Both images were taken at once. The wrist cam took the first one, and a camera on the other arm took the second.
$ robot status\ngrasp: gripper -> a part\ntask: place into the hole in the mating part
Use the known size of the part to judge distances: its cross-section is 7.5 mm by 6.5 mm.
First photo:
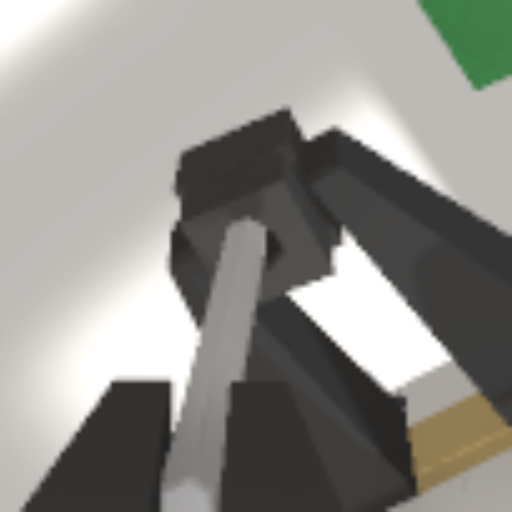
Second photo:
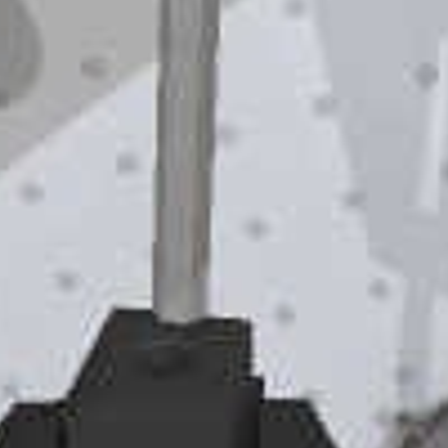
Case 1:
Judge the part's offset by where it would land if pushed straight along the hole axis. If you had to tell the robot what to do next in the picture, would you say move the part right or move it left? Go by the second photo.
I'd say move it left.
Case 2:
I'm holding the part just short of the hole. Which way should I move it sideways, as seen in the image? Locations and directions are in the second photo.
Left.
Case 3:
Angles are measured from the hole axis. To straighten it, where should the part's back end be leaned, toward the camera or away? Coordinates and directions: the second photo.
It should be leaned toward the camera.
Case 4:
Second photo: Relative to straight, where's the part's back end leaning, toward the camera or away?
It's leaning away from the camera.
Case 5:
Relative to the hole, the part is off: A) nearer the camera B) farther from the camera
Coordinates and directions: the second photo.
B
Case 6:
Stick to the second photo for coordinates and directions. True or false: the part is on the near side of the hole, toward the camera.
False
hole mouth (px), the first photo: [258, 249]
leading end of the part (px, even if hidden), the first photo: [247, 235]
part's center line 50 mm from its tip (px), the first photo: [209, 410]
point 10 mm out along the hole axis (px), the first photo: [256, 283]
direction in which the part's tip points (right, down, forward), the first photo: [0.05, -0.31, 0.95]
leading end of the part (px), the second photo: [179, 314]
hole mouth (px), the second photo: [165, 356]
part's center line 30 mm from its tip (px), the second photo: [187, 91]
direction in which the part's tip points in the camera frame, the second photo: [-0.04, 0.97, 0.22]
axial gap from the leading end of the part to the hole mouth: 3.2 mm
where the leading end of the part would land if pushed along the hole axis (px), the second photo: [179, 335]
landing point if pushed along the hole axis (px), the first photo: [248, 225]
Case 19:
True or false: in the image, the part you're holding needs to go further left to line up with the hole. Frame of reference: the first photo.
False
